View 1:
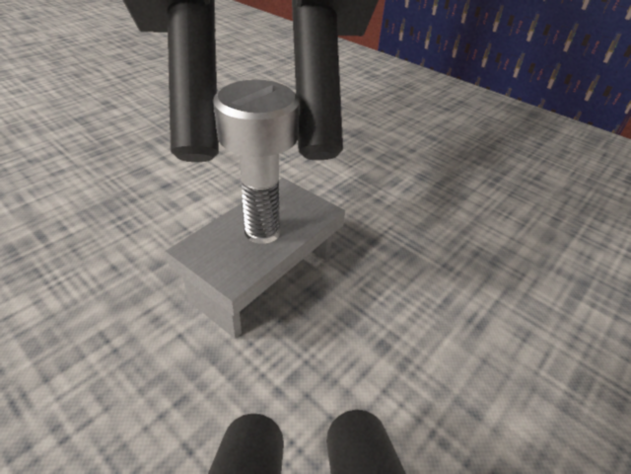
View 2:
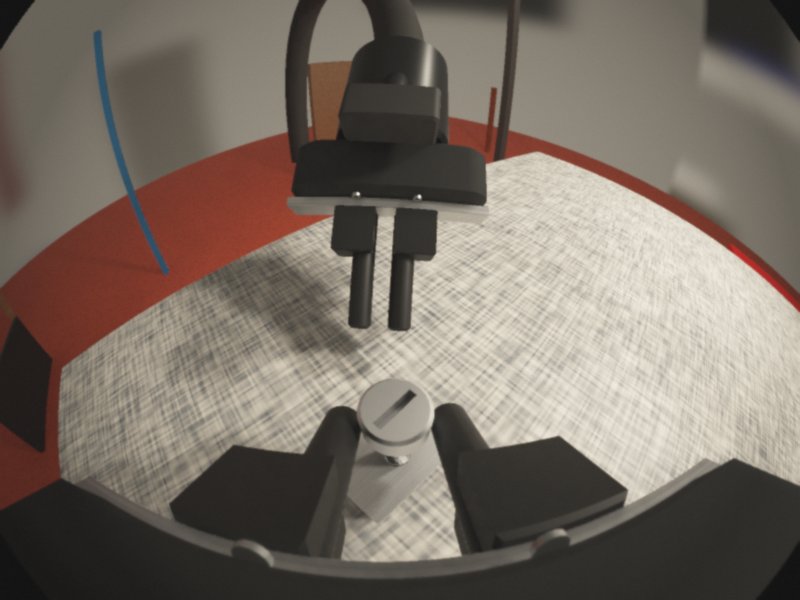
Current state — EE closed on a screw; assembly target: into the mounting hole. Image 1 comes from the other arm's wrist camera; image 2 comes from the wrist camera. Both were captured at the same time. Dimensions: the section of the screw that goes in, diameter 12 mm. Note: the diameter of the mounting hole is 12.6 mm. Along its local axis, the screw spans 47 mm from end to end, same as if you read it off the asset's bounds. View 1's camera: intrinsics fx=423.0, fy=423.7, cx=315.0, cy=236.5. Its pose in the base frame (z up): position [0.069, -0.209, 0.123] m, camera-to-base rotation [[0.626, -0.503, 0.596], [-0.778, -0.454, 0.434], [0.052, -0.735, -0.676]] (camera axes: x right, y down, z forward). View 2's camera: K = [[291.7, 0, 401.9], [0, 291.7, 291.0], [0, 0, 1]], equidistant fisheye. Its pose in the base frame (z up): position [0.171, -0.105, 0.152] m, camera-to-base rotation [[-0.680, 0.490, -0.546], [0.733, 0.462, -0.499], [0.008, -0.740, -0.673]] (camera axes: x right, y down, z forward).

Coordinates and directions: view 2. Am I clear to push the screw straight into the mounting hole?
Yes. It's lined up and straight, so push it straight in.
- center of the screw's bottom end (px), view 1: [262, 228]
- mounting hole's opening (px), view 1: [262, 230]
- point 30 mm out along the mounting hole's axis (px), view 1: [259, 155]
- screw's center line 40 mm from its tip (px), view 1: [257, 120]
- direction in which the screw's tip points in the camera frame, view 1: [-0.05, 0.74, 0.68]
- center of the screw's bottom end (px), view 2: [396, 452]
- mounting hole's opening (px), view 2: [396, 453]
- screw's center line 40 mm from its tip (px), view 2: [395, 418]
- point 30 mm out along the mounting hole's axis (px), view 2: [395, 430]
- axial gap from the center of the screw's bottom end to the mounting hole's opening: 1.1 mm
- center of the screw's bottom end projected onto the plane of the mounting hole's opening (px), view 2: [396, 453]
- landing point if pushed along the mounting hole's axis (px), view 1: [262, 230]
